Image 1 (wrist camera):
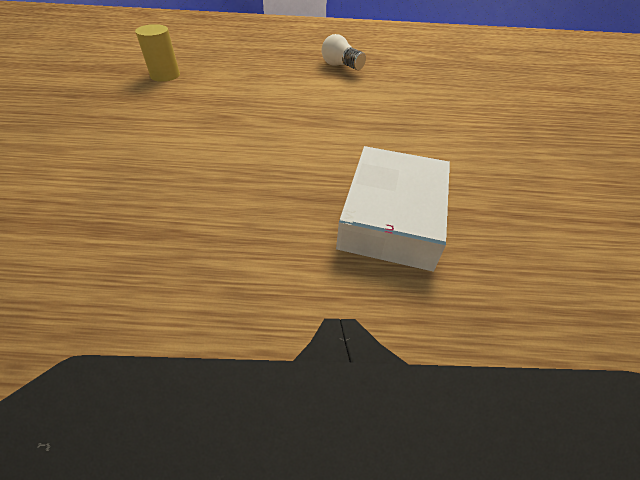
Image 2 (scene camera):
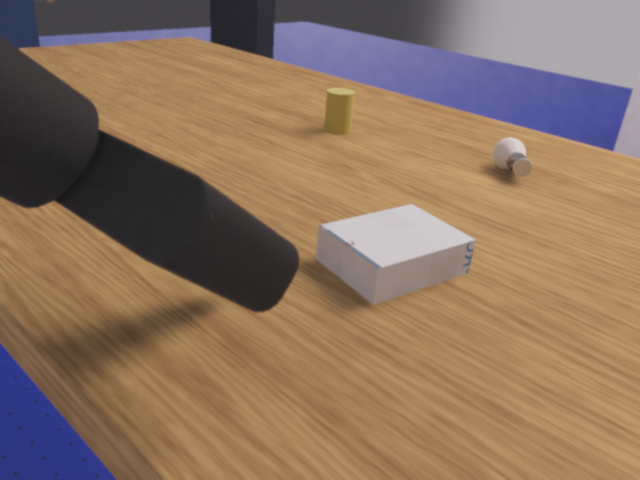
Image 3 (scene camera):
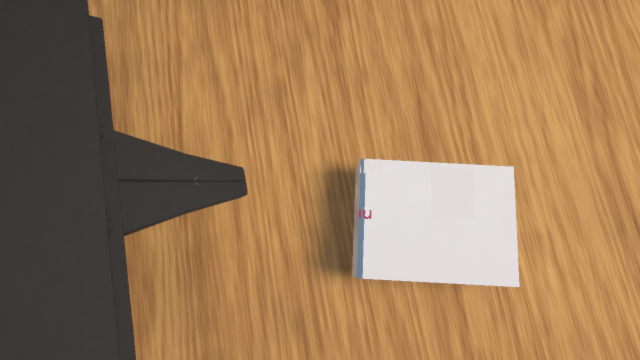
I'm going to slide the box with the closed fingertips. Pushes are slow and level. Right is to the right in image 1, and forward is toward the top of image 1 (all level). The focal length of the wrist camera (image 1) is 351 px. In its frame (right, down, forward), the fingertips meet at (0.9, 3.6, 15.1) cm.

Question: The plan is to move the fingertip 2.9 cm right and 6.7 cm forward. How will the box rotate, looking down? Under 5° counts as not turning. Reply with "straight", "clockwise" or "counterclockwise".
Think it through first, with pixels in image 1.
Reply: The push goes from (339, 324) to (388, 215).
In image 1, it goes mostly up.
The center of mass is at (395, 203). Projected to the push's height, it's at (398, 194).
The push's line passes through the center of mass.
Pushing up, through the center of mass, slides it with almost no turn.
Answer: straight

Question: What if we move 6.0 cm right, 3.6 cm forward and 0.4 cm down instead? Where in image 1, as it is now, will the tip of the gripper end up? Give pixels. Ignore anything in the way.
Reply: (454, 265)

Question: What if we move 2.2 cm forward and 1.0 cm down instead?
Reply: (336, 293)

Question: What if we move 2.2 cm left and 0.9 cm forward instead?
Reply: (289, 305)
